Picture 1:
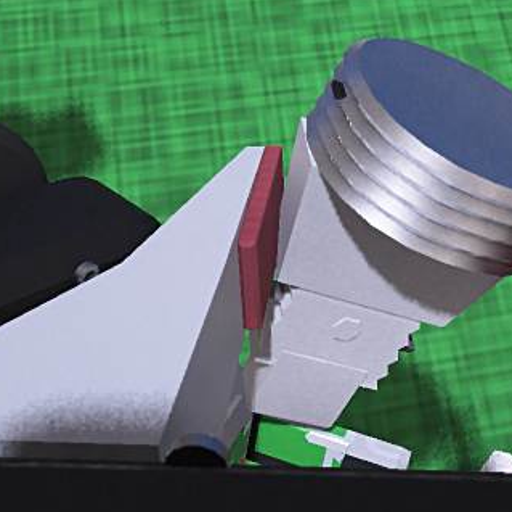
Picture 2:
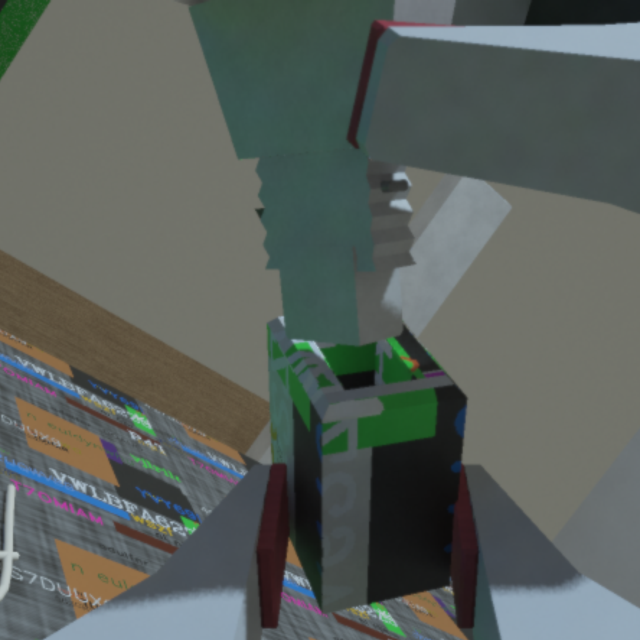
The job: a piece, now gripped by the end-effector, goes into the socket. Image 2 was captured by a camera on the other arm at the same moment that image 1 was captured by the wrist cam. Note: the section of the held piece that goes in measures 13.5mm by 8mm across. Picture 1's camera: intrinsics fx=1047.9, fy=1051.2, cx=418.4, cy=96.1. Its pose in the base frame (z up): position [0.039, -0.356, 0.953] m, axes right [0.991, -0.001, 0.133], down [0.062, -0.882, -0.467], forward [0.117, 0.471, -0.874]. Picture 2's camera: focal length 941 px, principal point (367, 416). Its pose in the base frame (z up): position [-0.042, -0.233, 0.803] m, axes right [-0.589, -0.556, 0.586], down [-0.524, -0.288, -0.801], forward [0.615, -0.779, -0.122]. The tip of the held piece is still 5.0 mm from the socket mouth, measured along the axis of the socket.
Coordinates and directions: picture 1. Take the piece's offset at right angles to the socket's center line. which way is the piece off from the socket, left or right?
left
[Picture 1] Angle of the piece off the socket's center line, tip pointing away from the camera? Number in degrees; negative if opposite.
4
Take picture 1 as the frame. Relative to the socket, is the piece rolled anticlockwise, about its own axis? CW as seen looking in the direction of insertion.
yes
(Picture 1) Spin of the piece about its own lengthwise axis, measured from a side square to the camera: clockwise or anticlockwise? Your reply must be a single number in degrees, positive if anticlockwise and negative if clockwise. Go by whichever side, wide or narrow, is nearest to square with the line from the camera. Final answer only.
30
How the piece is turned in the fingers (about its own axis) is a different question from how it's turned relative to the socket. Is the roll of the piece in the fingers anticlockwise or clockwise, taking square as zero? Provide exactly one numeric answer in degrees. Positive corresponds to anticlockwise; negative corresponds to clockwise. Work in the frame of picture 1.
15
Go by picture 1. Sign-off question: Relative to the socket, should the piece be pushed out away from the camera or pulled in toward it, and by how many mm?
In toward the camera, 4 mm
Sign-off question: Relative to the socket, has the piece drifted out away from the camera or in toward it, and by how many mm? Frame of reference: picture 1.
Out away from the camera, 4 mm
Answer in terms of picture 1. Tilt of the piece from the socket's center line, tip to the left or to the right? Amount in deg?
left, 18°
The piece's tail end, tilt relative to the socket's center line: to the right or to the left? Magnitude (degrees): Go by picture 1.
right, 18°
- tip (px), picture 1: (284, 399)
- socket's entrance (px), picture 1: (289, 448)
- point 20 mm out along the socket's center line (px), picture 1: (313, 332)
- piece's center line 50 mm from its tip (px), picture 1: (456, 135)
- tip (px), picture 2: (343, 337)
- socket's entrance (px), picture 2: (362, 357)
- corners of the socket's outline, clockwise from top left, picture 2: (313, 337), (376, 329), (414, 378), (345, 389)
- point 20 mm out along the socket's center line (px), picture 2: (365, 215)
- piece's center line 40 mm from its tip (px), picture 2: (316, 3)
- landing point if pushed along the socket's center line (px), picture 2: (343, 371)
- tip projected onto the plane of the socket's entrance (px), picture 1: (279, 426)
